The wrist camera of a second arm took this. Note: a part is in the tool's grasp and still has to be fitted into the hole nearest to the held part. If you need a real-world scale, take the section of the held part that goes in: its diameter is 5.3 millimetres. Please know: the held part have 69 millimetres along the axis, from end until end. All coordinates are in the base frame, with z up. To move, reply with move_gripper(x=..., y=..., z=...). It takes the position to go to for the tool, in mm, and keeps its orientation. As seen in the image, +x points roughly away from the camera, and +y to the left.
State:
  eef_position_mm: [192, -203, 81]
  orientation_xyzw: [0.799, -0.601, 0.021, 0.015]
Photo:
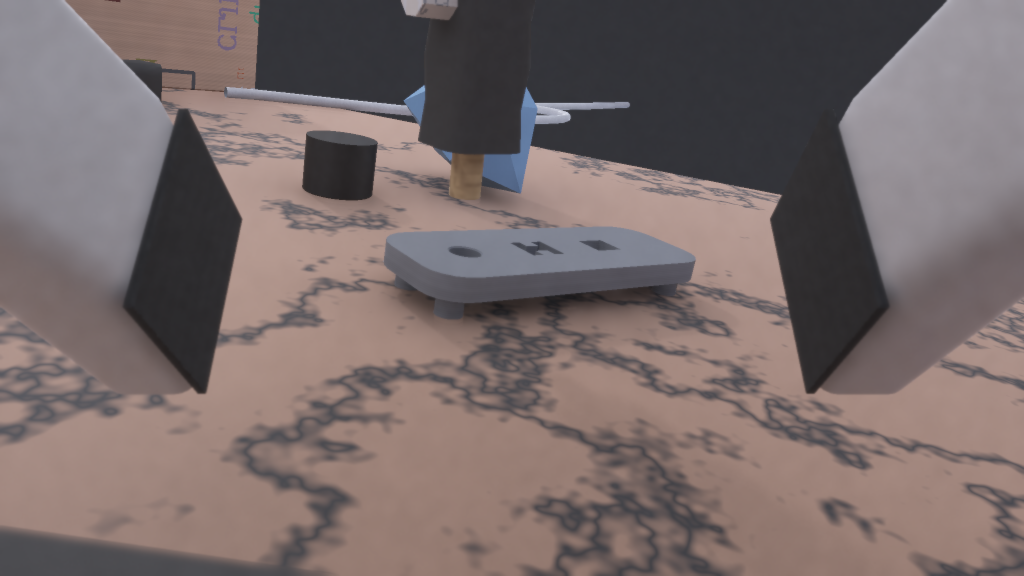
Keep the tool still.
move_gripper(x=192, y=-203, z=81)
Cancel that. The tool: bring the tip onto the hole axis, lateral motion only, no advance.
move_gripper(x=196, y=-204, z=81)
